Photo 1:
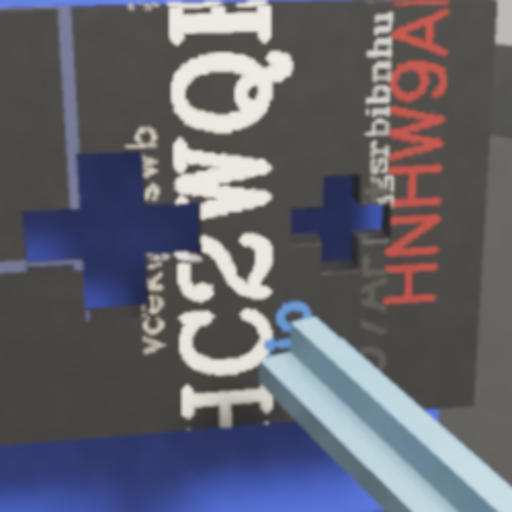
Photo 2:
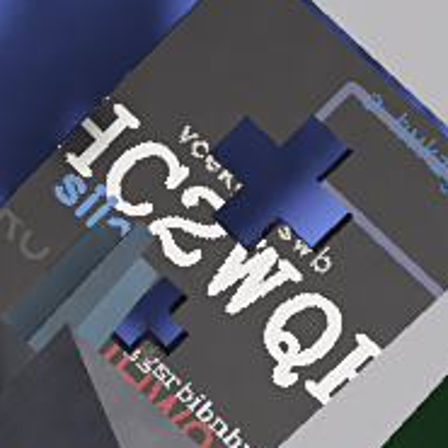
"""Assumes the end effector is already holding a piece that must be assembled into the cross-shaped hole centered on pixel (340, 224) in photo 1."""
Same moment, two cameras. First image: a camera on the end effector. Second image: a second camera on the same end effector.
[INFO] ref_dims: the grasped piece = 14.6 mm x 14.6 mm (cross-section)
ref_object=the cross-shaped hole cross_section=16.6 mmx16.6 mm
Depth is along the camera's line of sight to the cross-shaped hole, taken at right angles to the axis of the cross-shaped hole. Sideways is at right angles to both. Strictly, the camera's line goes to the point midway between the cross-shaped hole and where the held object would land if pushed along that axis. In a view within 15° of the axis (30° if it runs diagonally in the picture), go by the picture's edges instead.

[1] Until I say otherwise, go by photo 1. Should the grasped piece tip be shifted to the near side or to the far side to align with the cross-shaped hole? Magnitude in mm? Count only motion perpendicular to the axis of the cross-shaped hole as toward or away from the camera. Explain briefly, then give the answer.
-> Photo 1: tip at (297, 357), cross-shaped hole at (340, 224)
Photo 2: tip at (124, 249), cross-shaped hole at (147, 315)
Let g be the gap along the axis, d the offset away from photo 1's camera, and s the offset to the right in photo 1
s ≈ -16.1 mm
In photo 1 it looks 13.6 mm out along the axis: 0.38 g + 0.92 d + 0.09 s = 13.6
In photo 2 it looks -11.5 mm out along the axis: 0.31 g - 0.25 d + 0.92 s = -11.5
Solving: g = 17.9 mm, d = 9.0 mm
=> near side, 9.0 mm
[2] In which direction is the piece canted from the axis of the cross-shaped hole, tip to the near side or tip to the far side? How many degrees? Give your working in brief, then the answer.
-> Tip at (297, 357)
30 mm back along its center line: (407, 461)
If it were straight, that would be at (338, 451)
The difference has a component of 49.9 px to the far side
At about 6.3 px/mm, that's 49.9 / 6.3 = 7.9 mm
Its back end leans asin(7.9 / 30) = 15° that way, so its tip points to the near side
=> near side, 15°
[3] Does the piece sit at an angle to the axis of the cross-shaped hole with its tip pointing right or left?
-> left
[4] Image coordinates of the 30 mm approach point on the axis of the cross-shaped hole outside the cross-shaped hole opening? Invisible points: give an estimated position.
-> (384, 291)
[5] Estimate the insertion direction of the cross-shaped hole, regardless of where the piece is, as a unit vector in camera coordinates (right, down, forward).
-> [-0.19, -0.35, 0.92]
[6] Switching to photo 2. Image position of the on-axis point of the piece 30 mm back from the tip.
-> (58, 323)
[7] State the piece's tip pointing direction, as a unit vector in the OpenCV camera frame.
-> [0.46, -0.24, 0.85]
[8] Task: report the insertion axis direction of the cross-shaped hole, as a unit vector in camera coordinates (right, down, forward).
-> [0.15, -0.08, 0.98]
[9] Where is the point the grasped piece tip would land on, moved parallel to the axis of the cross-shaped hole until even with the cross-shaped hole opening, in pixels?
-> (127, 226)
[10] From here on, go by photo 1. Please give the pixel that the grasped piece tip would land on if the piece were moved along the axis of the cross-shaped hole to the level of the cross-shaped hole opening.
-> (278, 313)
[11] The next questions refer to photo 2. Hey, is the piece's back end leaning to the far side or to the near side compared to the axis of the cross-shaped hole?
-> far side
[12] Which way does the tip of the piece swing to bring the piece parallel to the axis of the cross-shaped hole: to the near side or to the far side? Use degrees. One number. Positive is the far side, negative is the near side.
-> 11
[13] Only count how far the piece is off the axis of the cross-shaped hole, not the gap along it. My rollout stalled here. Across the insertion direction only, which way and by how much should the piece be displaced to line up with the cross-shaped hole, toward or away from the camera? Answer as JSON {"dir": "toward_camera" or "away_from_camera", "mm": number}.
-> {"dir": "away_from_camera", "mm": 17.7}
